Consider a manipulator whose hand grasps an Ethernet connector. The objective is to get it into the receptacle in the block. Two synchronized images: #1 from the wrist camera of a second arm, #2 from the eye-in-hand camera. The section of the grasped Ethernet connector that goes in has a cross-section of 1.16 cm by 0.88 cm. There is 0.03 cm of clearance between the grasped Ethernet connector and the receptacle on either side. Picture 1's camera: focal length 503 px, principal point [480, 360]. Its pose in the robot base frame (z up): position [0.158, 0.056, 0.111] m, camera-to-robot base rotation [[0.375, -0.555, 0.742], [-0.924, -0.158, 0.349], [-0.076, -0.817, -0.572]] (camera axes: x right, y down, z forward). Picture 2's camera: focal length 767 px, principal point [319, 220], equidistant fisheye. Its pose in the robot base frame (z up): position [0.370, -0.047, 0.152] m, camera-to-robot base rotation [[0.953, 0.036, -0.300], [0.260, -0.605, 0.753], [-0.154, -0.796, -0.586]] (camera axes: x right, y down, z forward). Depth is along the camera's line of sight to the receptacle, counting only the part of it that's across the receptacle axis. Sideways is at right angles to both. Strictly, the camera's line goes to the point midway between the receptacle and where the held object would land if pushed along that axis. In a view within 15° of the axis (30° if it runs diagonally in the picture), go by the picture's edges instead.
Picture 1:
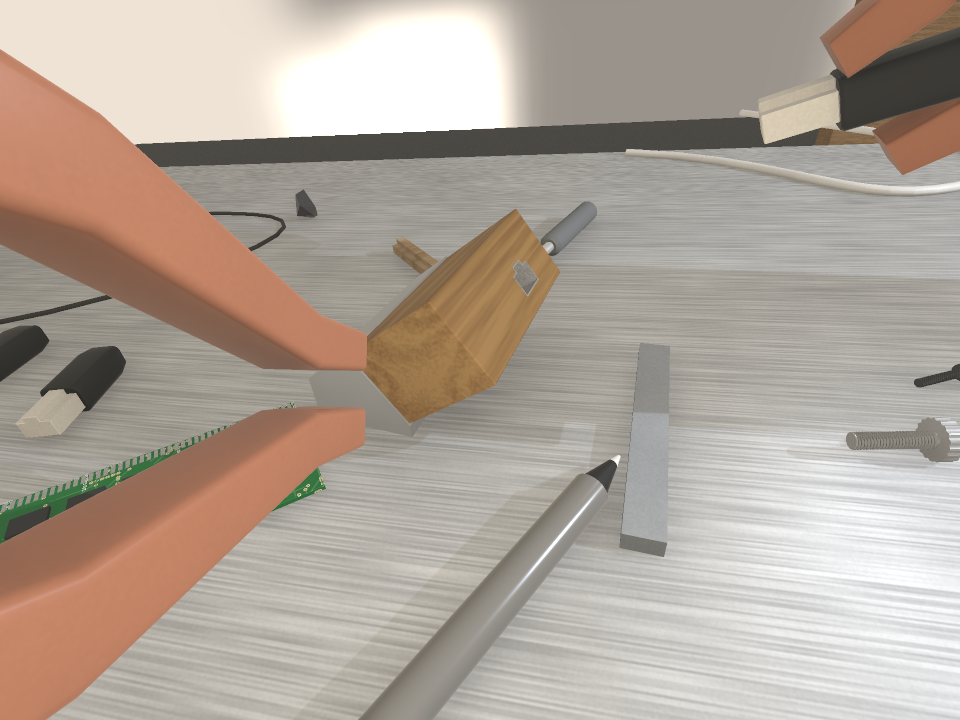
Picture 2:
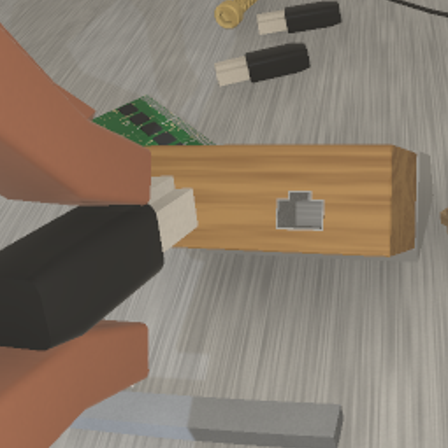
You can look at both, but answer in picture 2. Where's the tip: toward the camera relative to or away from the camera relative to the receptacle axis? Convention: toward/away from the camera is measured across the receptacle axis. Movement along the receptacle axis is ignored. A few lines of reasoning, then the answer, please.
Picture 2: tip at [165, 207], receptacle at [299, 214]
Picture 1: tip at [760, 124], receptacle at [526, 278]
Let g be the gap along the axis, d the offset away from picture 2's camera, and s the offset downward in picture 2
s ≈ -2.6 mm
In picture 2 it looks 22.7 mm out along the axis: 0.32 g + 0.95 d + 0.02 s = 22.7
In picture 1 it looks 67.3 mm out along the axis: 0.88 g - 0.46 d + 0.13 s = 67.3
Solving: g = 76.0 mm, d = -1.7 mm
So: toward
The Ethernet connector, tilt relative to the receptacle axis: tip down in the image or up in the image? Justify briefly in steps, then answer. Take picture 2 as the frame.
Tip at [165, 207]
30 mm back along its center line: [68, 272]
If it were straight, that would be at [61, 209]
The difference has a component of 64.3 px down in the image
At about 7.33 px/mm, that's 64.3 / 7.33 = 8.8 mm
Its back end leans asin(8.8 / 30) = 17° that way, so its tip points up in the image
So: up
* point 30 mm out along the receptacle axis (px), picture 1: [602, 232]
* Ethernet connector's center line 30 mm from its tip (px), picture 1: [920, 74]
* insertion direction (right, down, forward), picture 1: [-0.71, 0.36, 0.61]
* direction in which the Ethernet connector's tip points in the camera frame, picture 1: [-0.86, 0.13, 0.50]
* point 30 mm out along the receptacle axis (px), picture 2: [257, 216]
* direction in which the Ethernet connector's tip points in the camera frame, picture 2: [0.28, -0.32, 0.91]
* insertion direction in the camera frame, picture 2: [0.29, -0.02, 0.96]
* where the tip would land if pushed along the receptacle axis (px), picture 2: [304, 204]
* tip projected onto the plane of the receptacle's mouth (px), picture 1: [522, 270]
